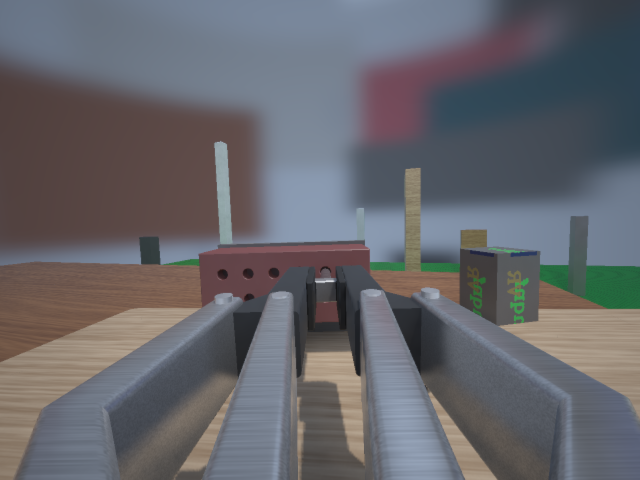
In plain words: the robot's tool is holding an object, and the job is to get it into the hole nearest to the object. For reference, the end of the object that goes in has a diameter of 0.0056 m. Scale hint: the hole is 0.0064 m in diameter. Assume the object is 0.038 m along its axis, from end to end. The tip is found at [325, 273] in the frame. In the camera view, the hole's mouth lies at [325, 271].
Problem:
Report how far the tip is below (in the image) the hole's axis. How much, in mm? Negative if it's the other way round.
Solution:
0
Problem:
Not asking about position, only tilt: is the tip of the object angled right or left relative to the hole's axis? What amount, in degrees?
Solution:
0°
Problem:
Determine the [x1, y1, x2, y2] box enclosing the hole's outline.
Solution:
[320, 266, 330, 277]
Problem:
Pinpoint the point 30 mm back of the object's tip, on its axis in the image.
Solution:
[325, 287]
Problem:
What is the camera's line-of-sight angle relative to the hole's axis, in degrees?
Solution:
11°
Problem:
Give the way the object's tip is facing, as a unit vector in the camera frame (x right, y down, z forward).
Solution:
[0.01, -0.07, 1.00]
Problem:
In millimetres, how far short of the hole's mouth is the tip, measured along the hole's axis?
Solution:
Can't tell exactly when looking along the axis: about 4 to 20 mm. A side view would help.
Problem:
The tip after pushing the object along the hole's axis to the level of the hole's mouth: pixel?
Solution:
[325, 271]
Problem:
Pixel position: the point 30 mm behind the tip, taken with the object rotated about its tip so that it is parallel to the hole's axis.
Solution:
[325, 287]
